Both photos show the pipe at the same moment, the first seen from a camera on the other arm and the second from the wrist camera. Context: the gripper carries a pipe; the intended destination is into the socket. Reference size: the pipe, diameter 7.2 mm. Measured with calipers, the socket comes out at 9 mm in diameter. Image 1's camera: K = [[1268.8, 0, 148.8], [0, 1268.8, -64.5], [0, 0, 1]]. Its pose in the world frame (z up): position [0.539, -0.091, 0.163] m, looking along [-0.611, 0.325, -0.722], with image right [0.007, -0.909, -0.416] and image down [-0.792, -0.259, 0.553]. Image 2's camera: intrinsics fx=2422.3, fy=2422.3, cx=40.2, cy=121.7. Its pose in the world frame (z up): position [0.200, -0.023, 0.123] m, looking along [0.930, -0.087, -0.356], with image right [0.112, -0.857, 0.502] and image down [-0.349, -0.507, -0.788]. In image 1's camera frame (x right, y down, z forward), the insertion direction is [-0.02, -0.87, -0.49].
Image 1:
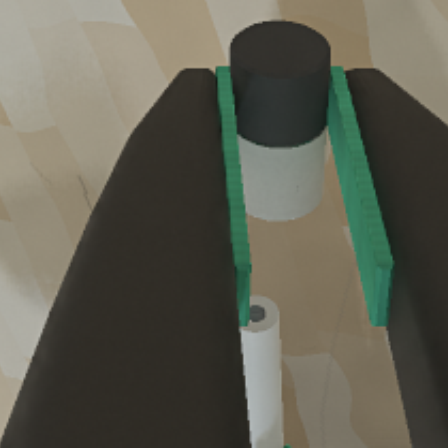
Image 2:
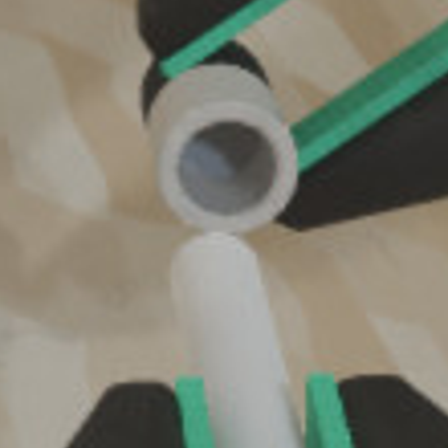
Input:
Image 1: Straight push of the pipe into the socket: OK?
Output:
Not yet. Swing the pipe's back end 2.9° left and 2.3° closer to the camera, pivoting on its leading end. Move the pipe 0.0024 m right and 0.0028 m closer to the camera. Then push it straight in.
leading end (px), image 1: [255, 313]
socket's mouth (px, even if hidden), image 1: [275, 190]
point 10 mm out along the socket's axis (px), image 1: [273, 245]
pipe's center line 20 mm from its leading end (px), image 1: [259, 401]
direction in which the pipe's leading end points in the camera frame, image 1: [-0.08, -0.85, -0.52]
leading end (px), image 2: [214, 273]
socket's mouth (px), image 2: [227, 170]
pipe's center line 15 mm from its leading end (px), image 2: [232, 356]
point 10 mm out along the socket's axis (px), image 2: [238, 206]
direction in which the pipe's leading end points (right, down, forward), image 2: [-0.03, -0.36, 0.93]
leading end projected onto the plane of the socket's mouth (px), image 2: [187, 170]
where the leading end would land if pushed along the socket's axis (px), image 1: [258, 176]
